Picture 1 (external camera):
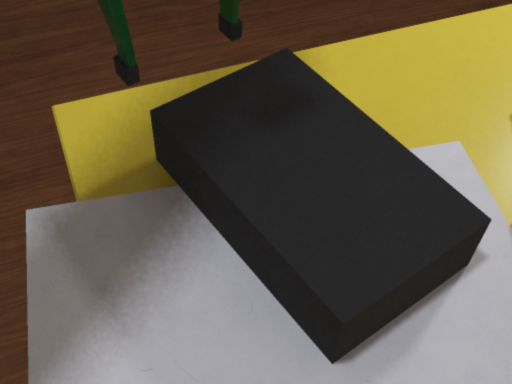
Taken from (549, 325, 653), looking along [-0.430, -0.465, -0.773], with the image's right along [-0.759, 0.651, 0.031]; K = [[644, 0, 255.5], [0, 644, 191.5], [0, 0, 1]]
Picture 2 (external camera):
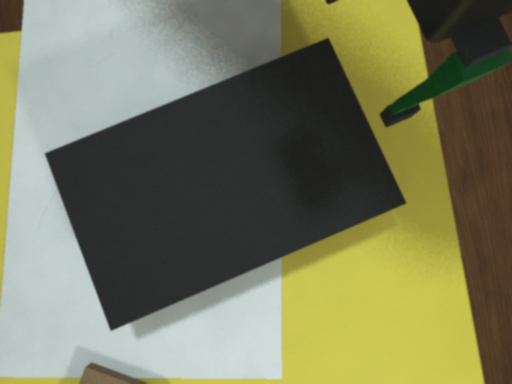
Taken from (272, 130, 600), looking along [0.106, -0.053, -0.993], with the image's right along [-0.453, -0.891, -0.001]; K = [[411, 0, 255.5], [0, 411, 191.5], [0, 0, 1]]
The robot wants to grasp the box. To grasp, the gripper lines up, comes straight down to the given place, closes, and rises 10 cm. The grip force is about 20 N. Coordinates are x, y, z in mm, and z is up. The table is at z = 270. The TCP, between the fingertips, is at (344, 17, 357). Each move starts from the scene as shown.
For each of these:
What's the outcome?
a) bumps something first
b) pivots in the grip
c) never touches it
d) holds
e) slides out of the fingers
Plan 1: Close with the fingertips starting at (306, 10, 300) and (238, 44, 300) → e
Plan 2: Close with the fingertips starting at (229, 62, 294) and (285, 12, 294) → e
